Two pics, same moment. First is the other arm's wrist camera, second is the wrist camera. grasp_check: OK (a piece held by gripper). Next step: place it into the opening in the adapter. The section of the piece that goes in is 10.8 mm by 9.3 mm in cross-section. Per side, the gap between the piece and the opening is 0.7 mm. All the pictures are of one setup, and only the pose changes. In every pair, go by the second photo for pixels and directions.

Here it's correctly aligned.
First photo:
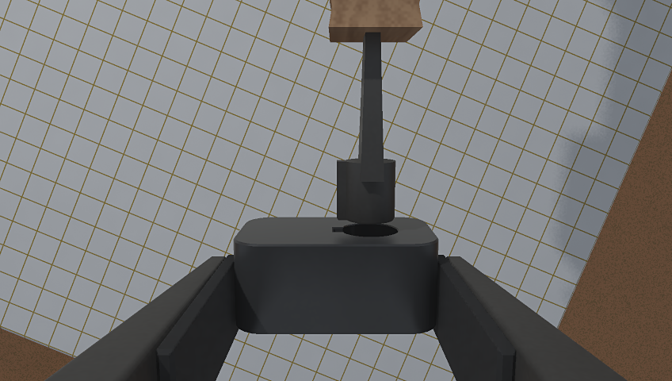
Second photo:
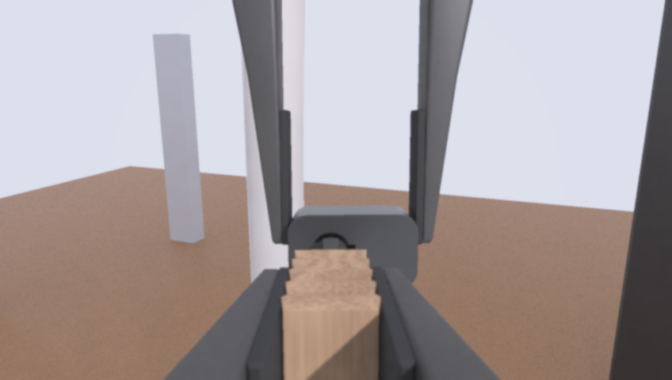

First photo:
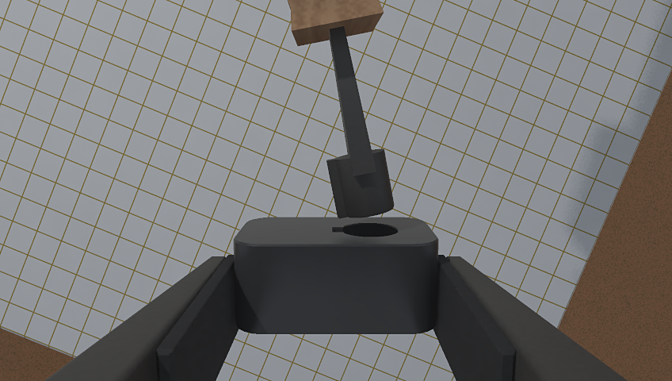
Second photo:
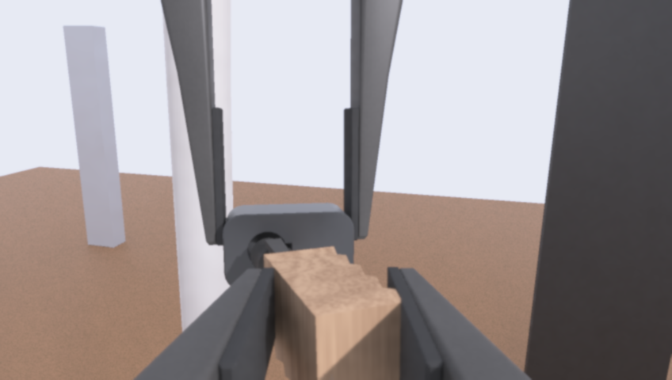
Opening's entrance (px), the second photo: (267, 250)

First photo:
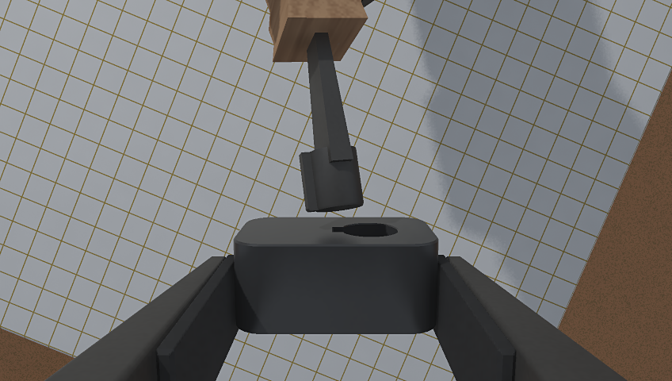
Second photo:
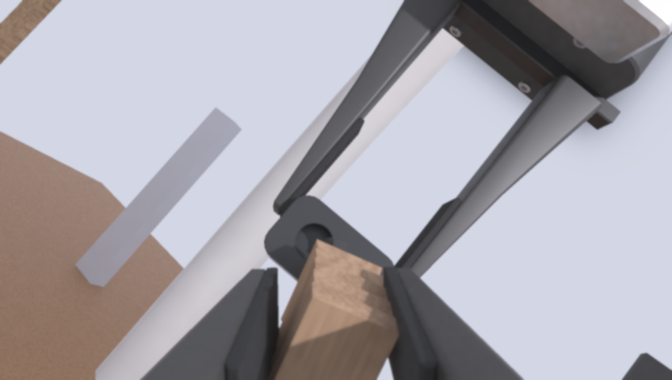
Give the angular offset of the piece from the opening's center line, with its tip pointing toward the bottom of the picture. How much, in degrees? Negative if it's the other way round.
-18
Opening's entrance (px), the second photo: (314, 241)
